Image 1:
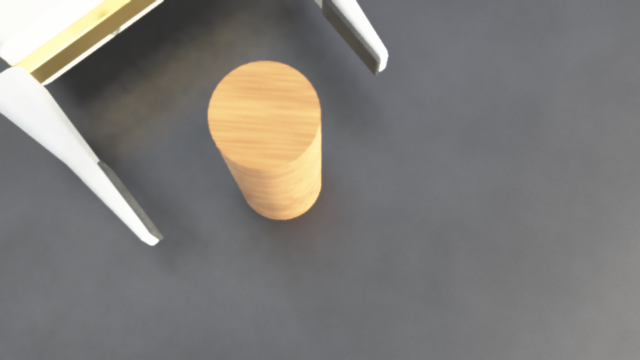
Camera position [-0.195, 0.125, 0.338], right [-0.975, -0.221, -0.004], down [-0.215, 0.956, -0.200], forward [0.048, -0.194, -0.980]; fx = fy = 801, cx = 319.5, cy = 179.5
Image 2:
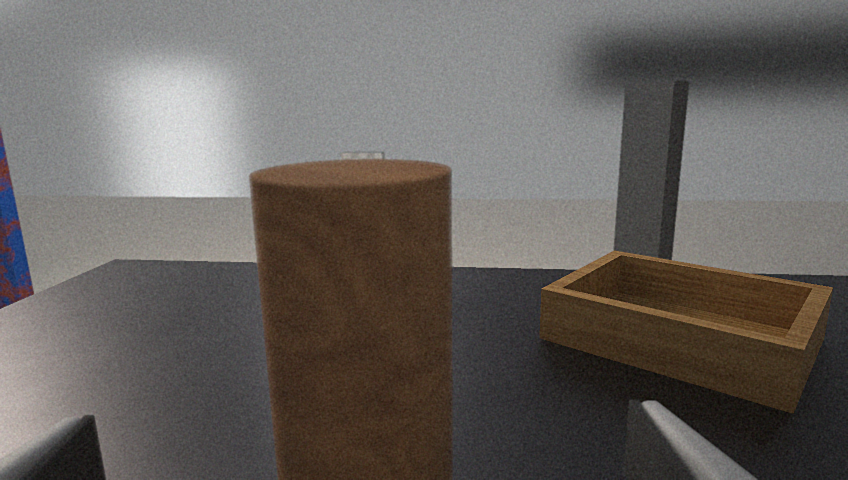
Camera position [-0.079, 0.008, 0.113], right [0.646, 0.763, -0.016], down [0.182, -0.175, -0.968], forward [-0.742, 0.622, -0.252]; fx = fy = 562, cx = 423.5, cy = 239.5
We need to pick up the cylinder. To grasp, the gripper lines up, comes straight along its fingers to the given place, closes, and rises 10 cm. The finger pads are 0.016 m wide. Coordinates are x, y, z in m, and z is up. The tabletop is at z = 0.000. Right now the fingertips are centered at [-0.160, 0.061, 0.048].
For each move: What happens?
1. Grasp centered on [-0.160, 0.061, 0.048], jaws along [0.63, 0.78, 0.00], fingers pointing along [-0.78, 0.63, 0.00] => It's held firmly, and lifts cleanly.
